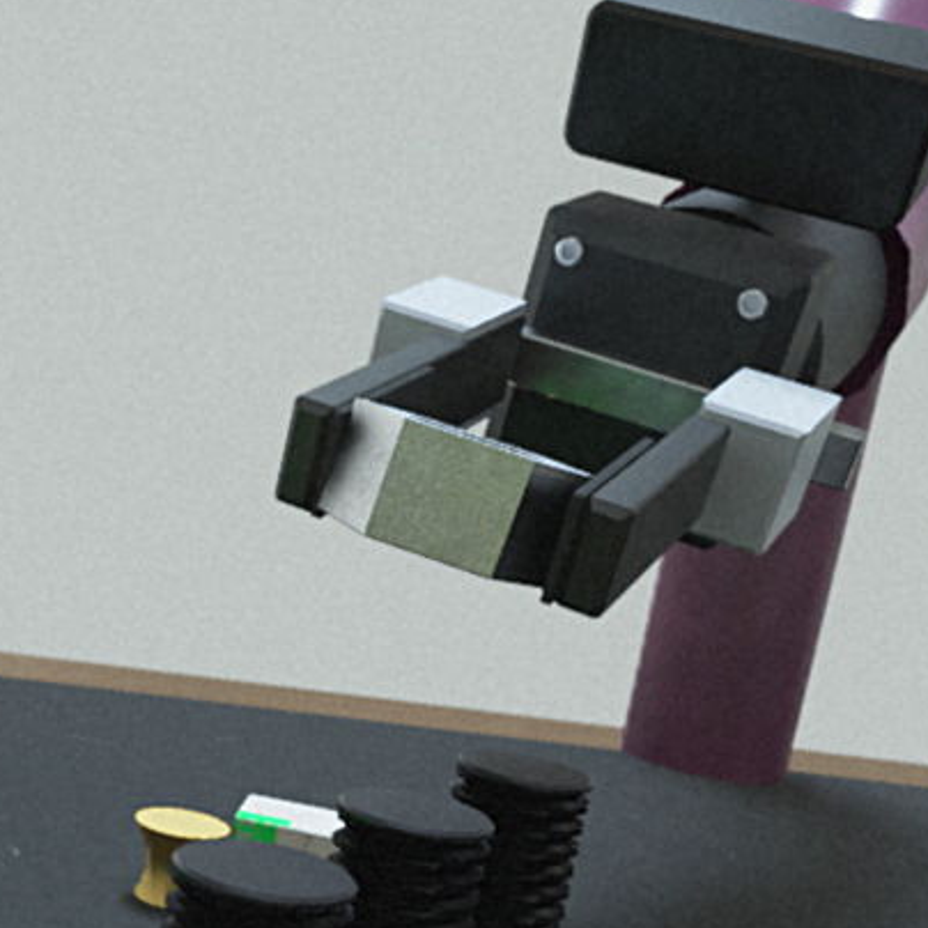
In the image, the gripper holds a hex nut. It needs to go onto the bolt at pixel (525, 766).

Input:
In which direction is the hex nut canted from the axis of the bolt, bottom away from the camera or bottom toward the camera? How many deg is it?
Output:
0°

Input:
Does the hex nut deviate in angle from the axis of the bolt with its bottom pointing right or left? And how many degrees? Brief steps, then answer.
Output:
Bottom at [435, 549]
10 mm back along its center line: [459, 484]
If it were straight, that would be at [448, 481]
The difference has a component of 11.2 px right
At about 6.94 px/mm, that's 11.2 / 6.94 = 1.6 mm
Its top leans asin(1.6 / 10) = 9° that way, so its bottom points left
Final answer: left, 9°

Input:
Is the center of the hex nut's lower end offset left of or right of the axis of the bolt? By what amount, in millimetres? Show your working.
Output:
Bottom at [435, 549], bolt at [525, 766]
Gap along the axis ≈ 27.1 mm
Pushed straight on, it lands at [400, 727]
Its miss has a component of 130.6 px left
Scale that way ≈ 6.92 px/mm
Offset = 130.6 / 6.92 = 18.9 mm
Final answer: left, 18.9 mm

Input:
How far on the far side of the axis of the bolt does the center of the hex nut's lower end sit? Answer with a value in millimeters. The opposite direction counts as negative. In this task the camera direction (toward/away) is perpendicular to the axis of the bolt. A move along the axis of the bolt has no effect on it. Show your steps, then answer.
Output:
Bottom at [435, 549], bolt at [525, 766]
Gap along the axis ≈ 27.1 mm
Pushed straight on, it lands at [400, 727]
Its miss has a component of 14.9 px away from the camera
Scale that way ≈ 1.34 px/mm
Offset = 14.9 / 1.34 = 11.1 mm
Final answer: 11.1

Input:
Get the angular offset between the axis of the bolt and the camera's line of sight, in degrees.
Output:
78°
